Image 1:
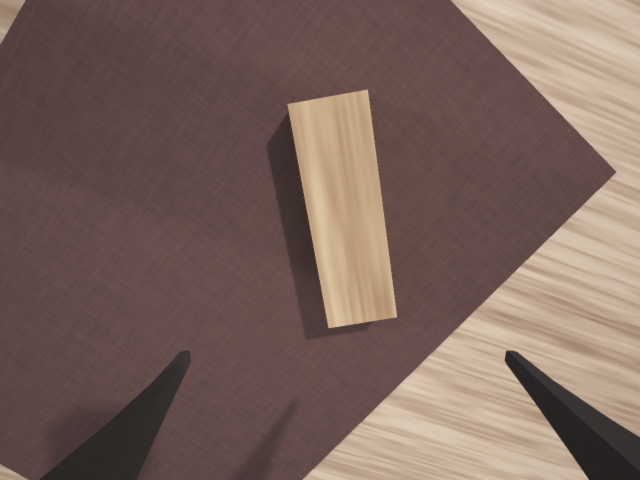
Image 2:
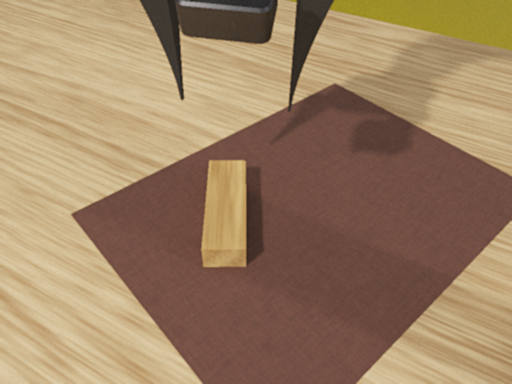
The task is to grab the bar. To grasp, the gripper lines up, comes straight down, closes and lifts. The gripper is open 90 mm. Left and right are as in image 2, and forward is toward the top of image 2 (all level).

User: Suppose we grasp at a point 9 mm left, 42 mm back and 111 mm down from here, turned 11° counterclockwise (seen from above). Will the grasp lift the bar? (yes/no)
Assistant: yes
